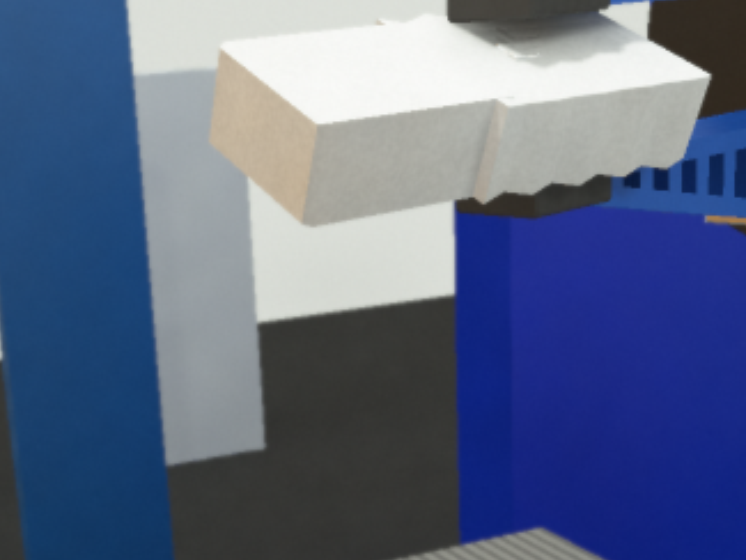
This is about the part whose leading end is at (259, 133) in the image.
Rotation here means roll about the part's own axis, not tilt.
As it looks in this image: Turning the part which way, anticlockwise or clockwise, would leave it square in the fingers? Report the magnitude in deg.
anticlockwise, 23°
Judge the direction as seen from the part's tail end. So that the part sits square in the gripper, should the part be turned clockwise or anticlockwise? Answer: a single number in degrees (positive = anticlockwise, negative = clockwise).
-23
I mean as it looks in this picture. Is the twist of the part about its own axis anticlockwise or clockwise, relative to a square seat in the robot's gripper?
clockwise
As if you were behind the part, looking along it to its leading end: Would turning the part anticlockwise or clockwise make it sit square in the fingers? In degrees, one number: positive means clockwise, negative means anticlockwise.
23
